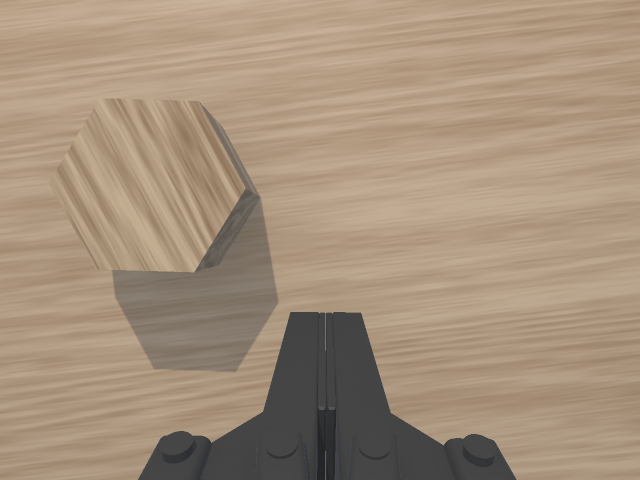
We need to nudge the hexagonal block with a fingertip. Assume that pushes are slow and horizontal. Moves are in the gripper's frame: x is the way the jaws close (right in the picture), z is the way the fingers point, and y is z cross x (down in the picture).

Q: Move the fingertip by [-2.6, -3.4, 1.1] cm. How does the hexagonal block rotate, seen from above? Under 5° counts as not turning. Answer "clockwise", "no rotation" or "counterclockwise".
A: counterclockwise
